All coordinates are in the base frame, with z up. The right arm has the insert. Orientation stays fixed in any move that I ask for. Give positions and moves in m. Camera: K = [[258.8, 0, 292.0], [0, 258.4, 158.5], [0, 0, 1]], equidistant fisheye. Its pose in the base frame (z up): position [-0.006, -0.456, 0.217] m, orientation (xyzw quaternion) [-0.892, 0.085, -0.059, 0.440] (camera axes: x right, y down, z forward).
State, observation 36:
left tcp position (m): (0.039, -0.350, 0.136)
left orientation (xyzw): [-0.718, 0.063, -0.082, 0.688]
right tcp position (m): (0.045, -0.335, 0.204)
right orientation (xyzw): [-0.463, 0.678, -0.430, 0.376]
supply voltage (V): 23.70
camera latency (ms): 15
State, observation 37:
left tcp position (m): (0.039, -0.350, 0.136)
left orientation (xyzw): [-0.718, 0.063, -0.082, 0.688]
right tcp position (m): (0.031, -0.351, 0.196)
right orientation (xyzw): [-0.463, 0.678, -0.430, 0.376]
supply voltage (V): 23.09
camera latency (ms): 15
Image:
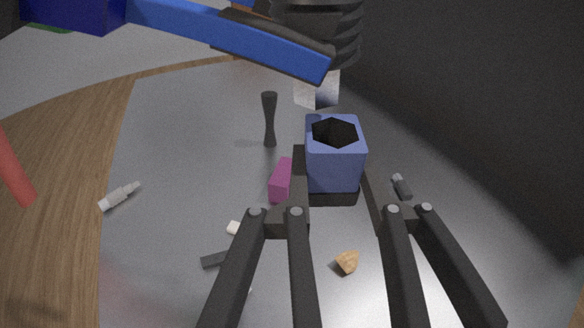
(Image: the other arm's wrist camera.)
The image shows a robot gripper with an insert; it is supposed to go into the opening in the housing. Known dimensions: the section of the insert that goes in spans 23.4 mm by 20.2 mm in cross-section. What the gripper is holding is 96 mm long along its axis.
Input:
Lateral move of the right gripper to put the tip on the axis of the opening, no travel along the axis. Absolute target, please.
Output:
(0.037, -0.365, 0.195)
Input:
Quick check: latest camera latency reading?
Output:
15 ms
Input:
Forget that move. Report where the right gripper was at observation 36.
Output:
(0.045, -0.335, 0.204)
